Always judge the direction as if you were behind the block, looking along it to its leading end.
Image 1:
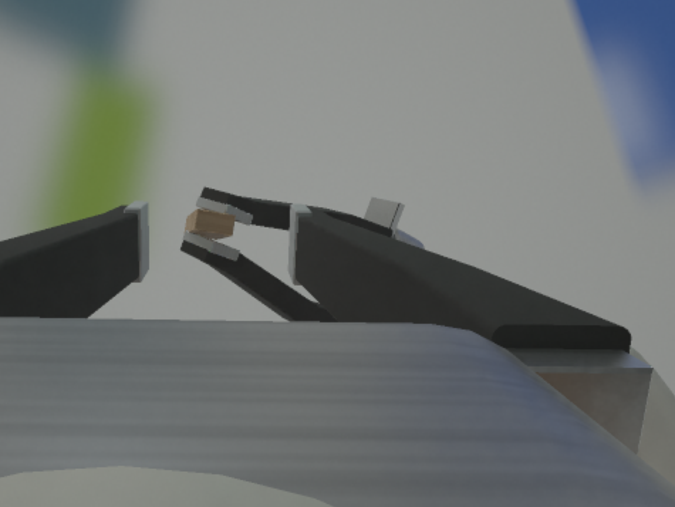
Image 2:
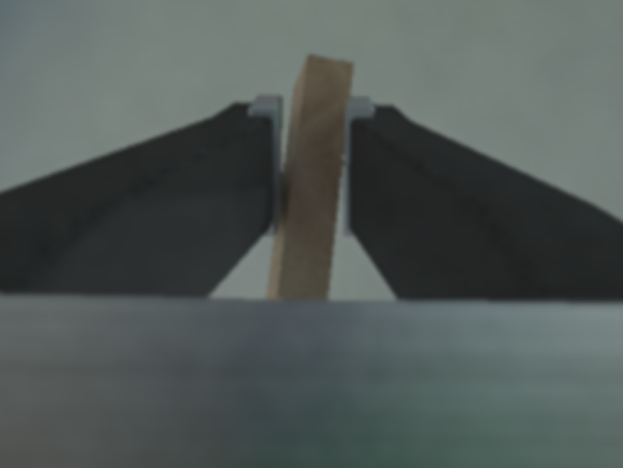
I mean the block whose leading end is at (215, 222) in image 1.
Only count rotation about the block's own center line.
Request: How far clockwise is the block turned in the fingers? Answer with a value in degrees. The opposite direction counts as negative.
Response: 11.2

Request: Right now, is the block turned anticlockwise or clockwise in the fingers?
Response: clockwise
